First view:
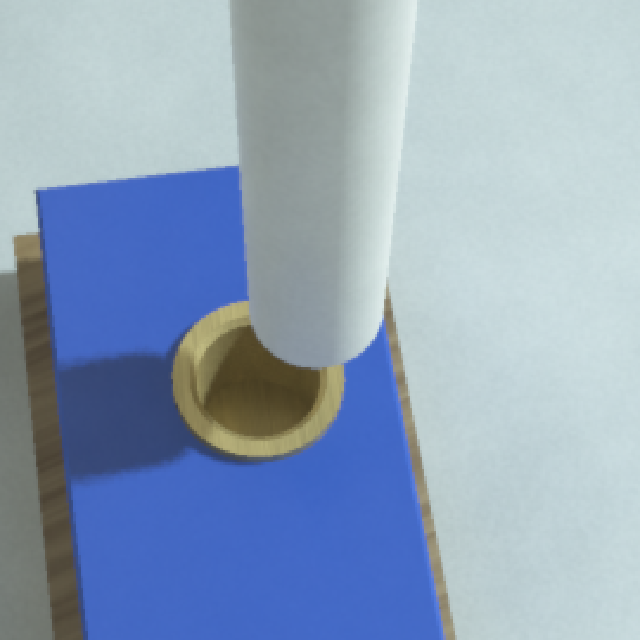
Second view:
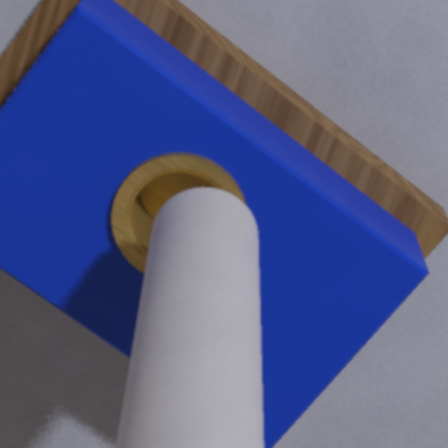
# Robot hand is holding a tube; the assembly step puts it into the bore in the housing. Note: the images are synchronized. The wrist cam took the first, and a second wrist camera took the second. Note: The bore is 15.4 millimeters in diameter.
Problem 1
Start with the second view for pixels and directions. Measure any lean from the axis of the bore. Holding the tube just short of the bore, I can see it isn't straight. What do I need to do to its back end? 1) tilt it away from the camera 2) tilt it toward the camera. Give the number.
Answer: 2
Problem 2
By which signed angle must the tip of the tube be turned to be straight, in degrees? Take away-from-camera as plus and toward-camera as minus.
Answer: +3°
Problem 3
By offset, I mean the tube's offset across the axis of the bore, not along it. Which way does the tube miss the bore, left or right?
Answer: right
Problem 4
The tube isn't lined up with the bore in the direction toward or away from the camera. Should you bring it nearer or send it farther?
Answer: Farther
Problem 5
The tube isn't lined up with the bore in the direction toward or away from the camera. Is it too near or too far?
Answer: Too near
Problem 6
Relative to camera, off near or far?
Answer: Near
